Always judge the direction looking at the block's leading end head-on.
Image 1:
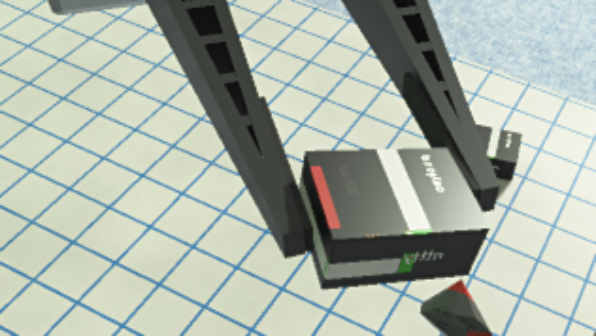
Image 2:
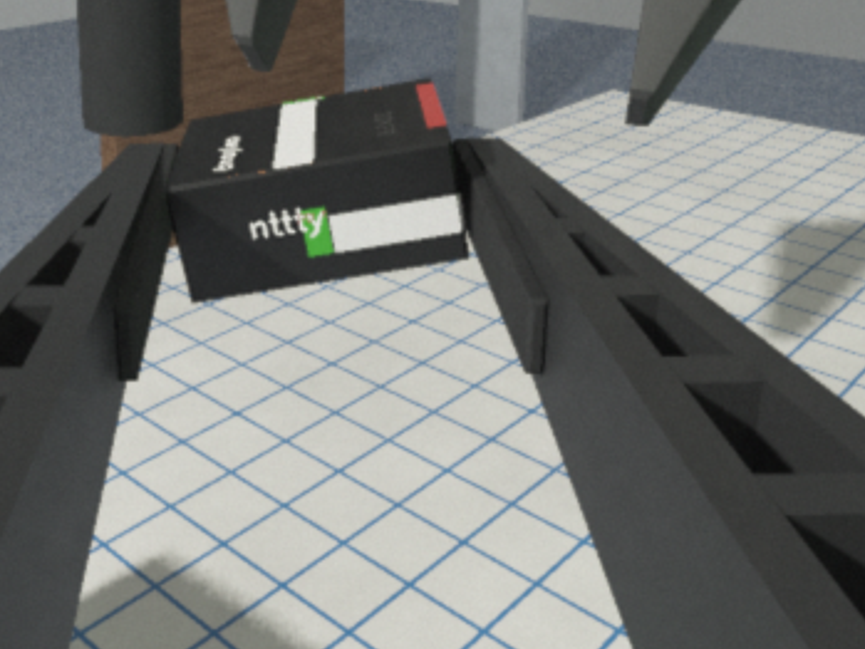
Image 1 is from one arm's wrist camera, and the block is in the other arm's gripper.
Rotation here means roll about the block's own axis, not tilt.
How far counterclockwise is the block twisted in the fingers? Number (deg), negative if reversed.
-10
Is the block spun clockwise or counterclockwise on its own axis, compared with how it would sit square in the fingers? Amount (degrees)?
10° clockwise
